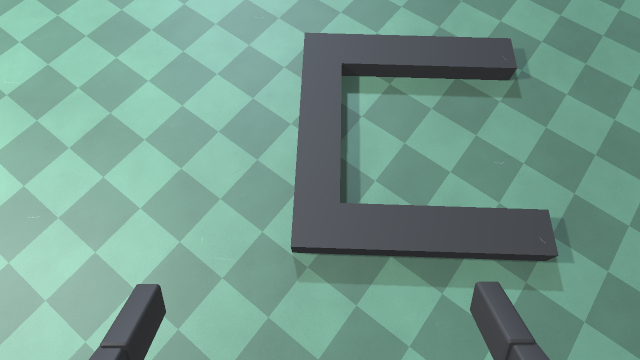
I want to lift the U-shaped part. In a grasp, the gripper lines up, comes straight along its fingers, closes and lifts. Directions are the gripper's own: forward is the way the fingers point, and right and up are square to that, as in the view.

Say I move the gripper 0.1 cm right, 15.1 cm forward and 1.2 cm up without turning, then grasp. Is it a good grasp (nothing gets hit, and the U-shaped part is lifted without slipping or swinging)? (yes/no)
yes

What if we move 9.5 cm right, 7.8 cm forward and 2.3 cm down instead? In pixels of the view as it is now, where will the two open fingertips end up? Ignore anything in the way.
(421, 220) and (599, 219)

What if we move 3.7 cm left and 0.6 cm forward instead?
(48, 284) and (342, 282)

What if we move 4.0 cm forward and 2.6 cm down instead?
(209, 277) and (426, 276)

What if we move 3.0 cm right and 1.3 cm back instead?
(263, 334) and (606, 331)

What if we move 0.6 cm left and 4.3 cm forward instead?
(188, 219) and (417, 217)

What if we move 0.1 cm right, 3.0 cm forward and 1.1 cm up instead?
(191, 210) and (448, 208)

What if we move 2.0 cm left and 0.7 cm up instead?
(87, 279) and (403, 277)
